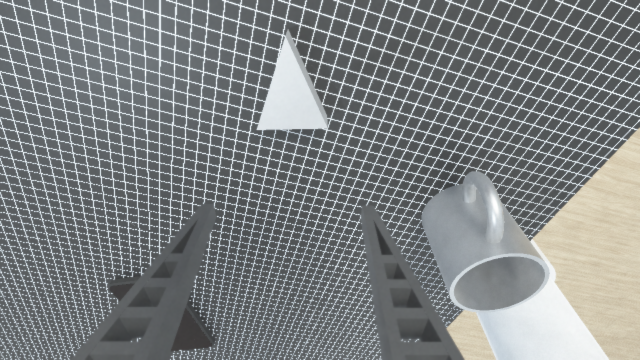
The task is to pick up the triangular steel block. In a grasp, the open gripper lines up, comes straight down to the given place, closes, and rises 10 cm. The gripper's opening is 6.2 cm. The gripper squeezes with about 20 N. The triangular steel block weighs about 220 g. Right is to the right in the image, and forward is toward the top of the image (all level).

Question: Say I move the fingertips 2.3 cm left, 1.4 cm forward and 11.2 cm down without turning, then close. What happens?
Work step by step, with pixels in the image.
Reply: Open fingertips: [219, 85] and [310, 87]
Their height above the table: -0.1 cm
Way in: a finger hits the triangular steel block at [311, 93].
Answer: A finger hits the triangular steel block on the way in.
